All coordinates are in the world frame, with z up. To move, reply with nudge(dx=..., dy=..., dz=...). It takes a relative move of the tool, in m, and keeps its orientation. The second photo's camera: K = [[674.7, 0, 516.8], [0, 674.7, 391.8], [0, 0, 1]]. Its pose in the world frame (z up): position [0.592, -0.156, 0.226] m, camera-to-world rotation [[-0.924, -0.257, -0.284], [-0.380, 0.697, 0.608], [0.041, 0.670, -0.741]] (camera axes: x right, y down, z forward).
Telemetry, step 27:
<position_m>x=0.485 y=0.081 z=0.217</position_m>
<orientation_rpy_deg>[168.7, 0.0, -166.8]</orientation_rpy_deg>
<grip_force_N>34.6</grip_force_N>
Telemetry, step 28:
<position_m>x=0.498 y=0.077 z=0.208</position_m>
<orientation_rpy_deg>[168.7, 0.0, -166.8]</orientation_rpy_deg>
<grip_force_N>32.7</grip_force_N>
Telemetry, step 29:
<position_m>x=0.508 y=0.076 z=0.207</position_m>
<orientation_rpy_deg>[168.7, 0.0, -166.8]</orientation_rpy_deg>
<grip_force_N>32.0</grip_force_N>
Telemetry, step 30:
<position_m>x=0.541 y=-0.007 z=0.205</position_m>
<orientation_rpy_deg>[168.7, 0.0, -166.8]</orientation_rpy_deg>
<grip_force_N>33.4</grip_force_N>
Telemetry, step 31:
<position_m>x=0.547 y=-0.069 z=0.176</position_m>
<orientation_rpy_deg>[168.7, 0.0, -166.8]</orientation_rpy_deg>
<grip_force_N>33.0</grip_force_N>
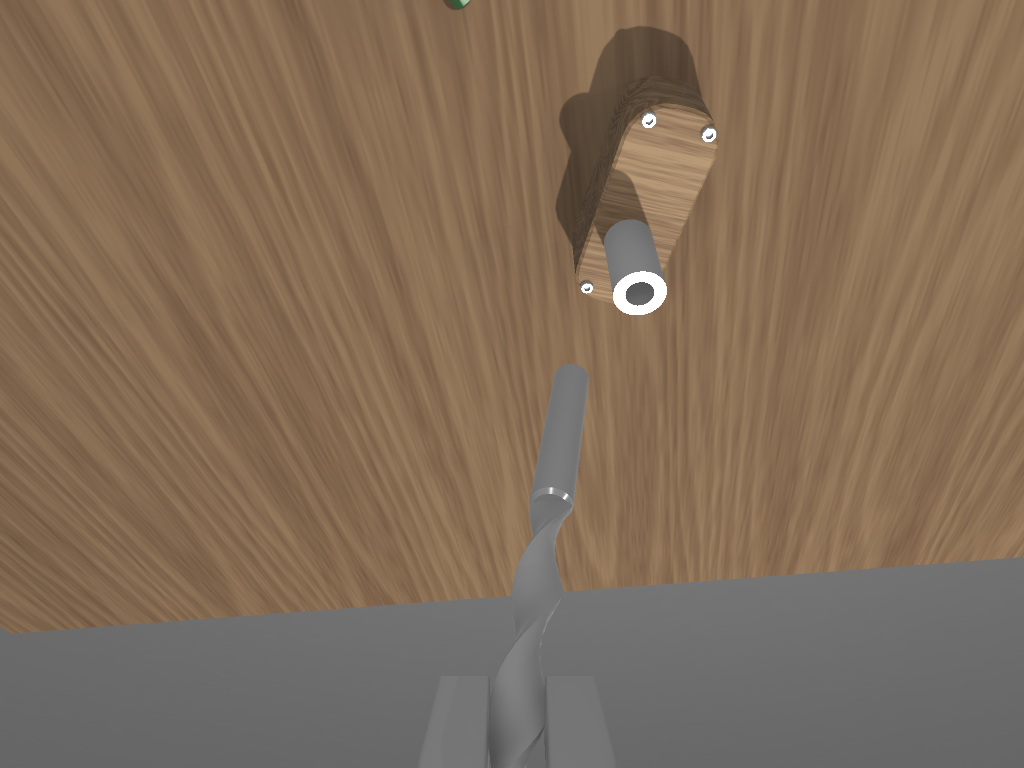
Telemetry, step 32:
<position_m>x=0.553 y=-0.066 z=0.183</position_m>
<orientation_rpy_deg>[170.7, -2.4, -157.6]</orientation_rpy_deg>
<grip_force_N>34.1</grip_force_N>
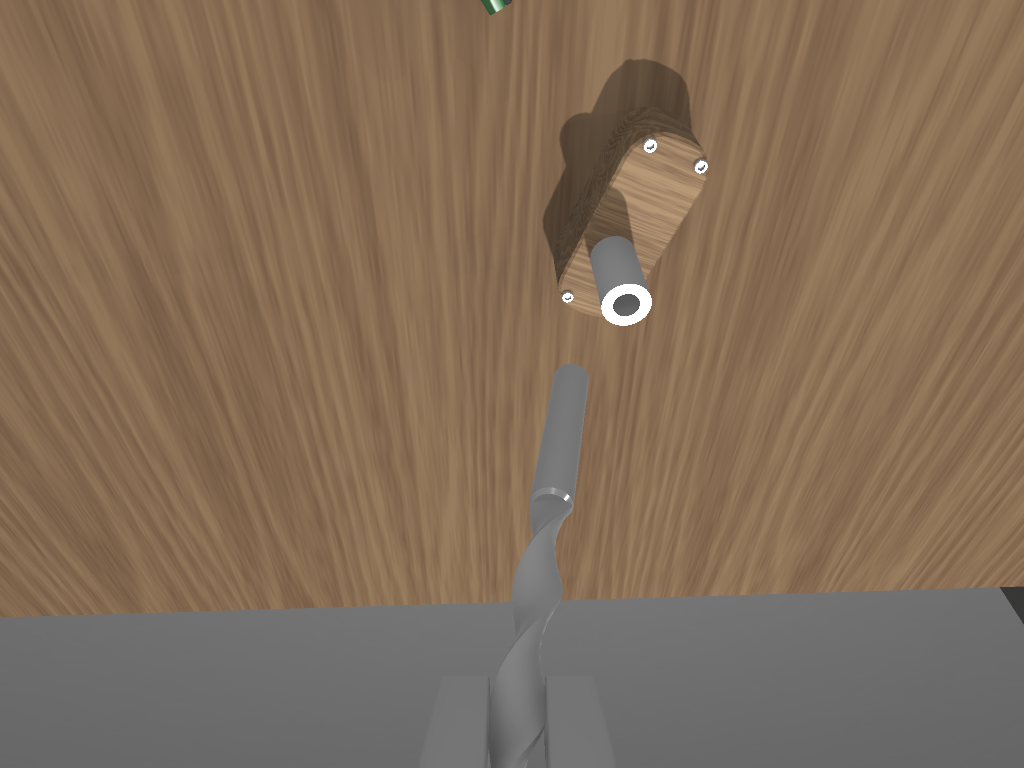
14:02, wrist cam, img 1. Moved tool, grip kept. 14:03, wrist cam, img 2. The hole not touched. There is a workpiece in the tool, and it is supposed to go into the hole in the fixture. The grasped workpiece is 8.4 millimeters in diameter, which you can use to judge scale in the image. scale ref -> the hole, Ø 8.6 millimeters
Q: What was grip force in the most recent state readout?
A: 34.1 N

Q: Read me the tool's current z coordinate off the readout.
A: 0.183

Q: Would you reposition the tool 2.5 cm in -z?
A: nudge(dx=0.000, dy=0.000, dz=-0.025)
